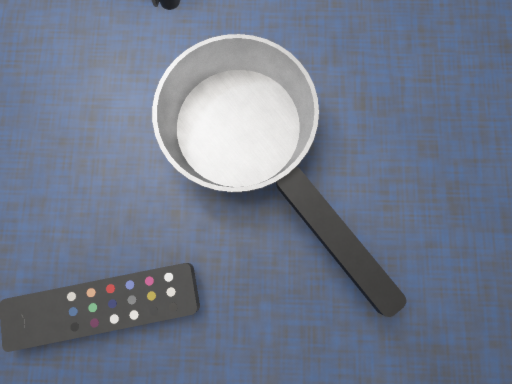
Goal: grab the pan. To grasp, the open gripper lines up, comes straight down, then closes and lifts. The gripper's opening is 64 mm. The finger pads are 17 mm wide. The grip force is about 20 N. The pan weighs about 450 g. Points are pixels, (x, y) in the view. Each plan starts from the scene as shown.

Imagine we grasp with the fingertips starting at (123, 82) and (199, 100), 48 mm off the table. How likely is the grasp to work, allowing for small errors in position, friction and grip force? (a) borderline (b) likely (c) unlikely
c

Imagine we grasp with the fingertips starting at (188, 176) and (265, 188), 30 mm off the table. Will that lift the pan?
No

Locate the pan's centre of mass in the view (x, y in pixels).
(245, 131)
